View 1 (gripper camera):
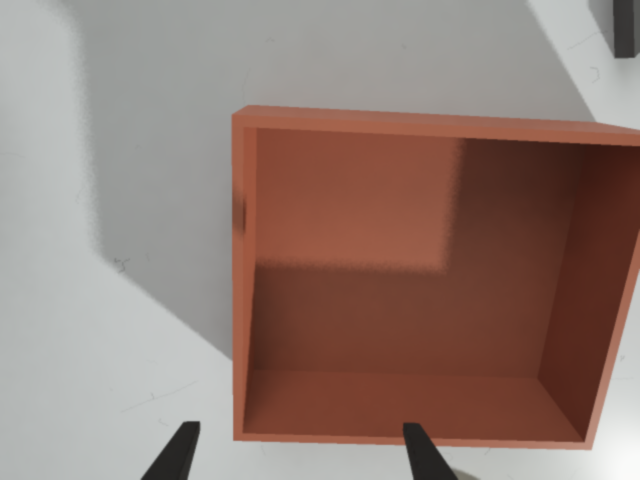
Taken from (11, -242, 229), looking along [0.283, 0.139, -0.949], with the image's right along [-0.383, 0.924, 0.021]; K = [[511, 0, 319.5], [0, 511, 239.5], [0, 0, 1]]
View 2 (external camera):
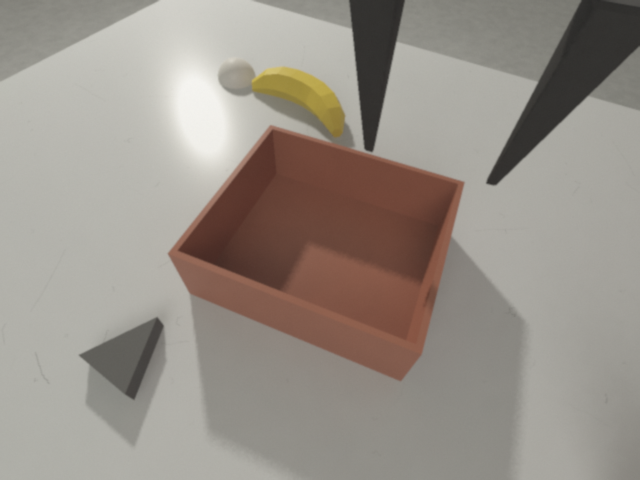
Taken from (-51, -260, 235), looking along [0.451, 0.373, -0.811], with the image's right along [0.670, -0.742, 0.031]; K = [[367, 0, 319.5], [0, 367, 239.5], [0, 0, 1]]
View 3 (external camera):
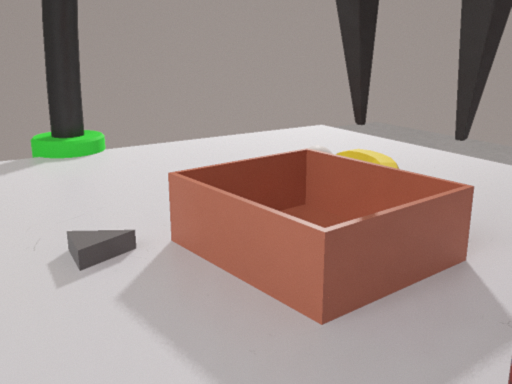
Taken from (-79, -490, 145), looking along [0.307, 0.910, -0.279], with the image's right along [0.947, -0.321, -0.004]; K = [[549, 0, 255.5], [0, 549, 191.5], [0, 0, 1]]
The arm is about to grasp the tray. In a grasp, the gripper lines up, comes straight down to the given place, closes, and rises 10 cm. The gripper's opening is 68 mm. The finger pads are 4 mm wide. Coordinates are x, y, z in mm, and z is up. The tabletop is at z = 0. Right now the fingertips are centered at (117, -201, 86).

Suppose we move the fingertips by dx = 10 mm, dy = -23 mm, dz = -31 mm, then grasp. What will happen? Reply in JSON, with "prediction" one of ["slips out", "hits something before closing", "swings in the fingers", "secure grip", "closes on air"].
{"prediction": "closes on air"}

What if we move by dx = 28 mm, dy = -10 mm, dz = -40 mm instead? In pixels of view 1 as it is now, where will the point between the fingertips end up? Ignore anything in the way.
(256, 407)

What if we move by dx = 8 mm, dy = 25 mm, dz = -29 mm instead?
(352, 412)

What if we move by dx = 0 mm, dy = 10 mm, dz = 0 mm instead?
(328, 434)

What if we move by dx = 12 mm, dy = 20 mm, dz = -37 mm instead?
(338, 404)

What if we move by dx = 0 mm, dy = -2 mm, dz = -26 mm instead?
(298, 380)

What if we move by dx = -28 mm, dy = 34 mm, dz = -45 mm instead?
(404, 325)

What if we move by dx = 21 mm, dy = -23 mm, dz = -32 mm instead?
(231, 396)
